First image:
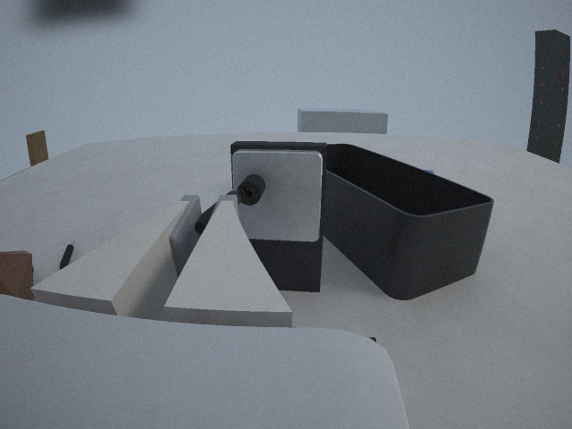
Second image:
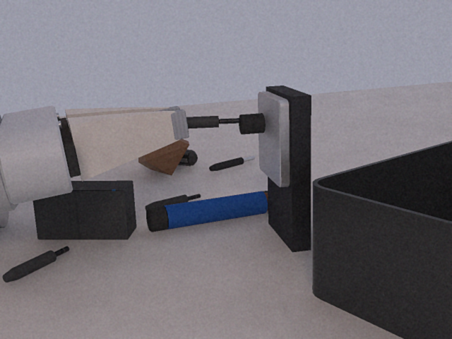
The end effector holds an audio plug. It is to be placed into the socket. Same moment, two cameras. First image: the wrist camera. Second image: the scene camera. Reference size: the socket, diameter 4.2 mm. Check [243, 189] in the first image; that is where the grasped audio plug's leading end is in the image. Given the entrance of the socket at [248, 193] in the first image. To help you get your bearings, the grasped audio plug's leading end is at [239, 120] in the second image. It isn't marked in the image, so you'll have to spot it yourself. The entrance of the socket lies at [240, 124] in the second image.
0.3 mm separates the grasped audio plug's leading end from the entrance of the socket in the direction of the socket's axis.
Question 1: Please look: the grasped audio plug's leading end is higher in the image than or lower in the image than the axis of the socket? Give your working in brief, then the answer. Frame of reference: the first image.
Tip at [243, 189], socket at [248, 193]
Gap along the axis ≈ 0.3 mm
Pushed straight in, it lands at [243, 189]
Its miss has a component of 4.1 px up in the image
Scale that way ≈ 1.79 px/mm
Offset = 4.1 / 1.79 = 2.3 mm
Answer: Higher
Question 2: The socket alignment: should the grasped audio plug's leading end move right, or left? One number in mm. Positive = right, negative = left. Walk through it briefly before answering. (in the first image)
Tip at [243, 189], socket at [248, 193]
Gap along the axis ≈ 0.3 mm
Pushed straight in, it lands at [243, 189]
Its miss has a component of 4.8 px left
Scale that way ≈ 1.83 px/mm
Offset = 4.8 / 1.83 = 2.6 mm
Answer: 2.6
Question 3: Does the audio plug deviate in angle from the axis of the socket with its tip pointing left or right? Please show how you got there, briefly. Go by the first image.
Tip at [243, 189]
50 mm back along its center line: [200, 227]
If it were straight, that would be at [214, 230]
The difference has a component of 14.5 px left
At about 2.39 px/mm, that's 14.5 / 2.39 = 6.1 mm
Its back end leans asin(6.1 / 50) = 7° that way, so its tip points right
Answer: Right
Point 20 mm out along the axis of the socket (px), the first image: [239, 207]
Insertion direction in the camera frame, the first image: [0.11, -0.37, 0.92]
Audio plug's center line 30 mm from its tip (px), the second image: [194, 122]
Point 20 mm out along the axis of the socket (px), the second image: [211, 126]
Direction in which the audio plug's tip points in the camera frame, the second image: [1.00, -0.05, 0.08]
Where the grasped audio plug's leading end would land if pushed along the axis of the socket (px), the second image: [239, 120]
